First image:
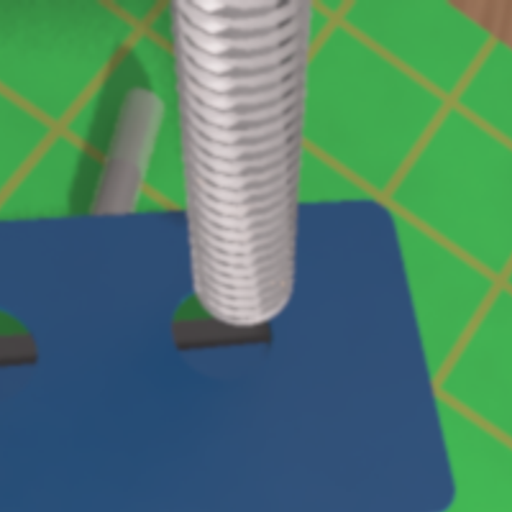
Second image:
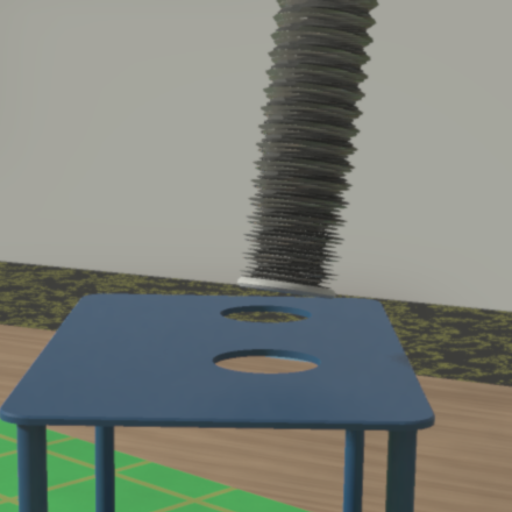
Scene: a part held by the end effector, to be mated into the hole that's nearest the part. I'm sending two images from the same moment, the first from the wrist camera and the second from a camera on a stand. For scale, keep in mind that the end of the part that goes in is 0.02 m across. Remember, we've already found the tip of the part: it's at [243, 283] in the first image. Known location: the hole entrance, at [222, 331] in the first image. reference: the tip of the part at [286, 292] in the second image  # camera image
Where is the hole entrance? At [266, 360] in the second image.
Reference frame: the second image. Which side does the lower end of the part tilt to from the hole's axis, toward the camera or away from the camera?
Toward

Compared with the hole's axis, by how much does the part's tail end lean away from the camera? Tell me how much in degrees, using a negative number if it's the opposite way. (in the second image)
+11

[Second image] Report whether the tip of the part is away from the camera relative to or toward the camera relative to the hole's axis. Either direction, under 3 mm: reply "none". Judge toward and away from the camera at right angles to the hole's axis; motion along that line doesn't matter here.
none

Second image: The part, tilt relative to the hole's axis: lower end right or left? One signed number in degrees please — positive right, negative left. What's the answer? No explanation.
-7

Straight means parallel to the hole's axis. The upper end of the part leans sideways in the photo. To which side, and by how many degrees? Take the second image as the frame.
Right, 7°

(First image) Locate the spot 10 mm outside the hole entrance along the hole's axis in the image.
[231, 309]

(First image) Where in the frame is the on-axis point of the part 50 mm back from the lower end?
[241, 101]

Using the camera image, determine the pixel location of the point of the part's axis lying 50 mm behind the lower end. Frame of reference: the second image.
[322, 34]

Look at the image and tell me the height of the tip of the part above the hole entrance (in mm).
14.1 mm

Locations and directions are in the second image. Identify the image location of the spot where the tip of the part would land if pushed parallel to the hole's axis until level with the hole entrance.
[284, 363]

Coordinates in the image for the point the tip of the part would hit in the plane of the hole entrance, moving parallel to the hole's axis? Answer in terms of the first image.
[230, 315]
